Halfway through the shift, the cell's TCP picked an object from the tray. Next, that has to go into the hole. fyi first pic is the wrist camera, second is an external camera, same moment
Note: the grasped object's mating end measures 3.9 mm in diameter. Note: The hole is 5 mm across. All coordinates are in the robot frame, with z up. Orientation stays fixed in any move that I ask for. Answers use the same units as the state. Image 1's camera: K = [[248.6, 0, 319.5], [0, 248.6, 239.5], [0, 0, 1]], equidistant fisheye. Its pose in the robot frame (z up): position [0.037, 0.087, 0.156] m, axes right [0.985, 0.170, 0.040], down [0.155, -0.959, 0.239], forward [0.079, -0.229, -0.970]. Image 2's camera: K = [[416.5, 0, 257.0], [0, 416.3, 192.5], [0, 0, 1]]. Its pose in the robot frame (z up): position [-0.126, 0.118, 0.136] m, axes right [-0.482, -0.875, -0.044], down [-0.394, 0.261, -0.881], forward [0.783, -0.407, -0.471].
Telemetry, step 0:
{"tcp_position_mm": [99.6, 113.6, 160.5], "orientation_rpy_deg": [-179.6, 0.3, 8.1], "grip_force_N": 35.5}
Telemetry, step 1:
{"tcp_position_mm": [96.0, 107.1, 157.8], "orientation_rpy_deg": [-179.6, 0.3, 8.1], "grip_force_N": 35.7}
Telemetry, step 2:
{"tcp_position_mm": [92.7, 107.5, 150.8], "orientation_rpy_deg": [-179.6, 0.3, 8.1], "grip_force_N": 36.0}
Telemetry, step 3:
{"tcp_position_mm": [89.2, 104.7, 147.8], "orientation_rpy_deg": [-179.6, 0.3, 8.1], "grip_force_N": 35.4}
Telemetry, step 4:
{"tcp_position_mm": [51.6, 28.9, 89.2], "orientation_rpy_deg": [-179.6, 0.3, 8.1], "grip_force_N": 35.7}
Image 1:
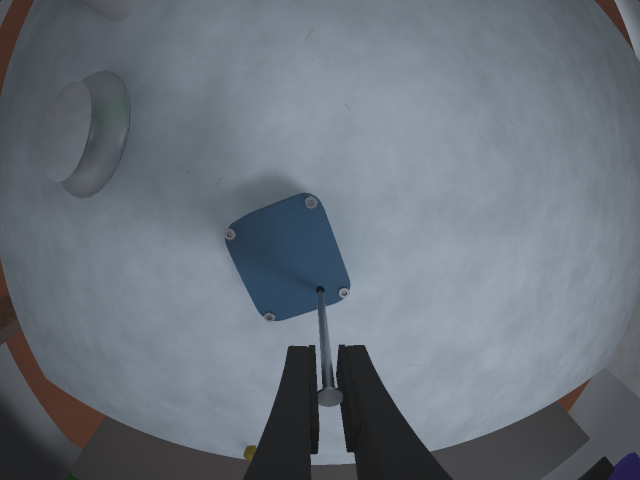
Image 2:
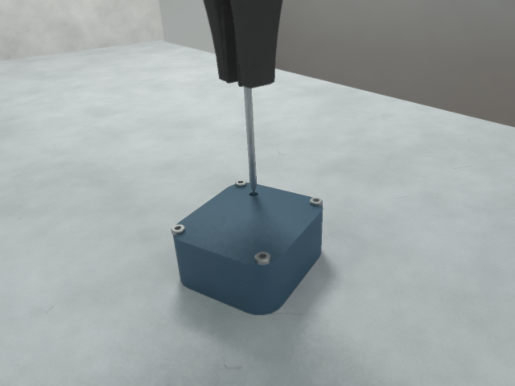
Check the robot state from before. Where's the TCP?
[51.6, 28.9, 89.2]
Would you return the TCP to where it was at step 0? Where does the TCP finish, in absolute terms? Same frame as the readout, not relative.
[99.6, 113.6, 160.5]
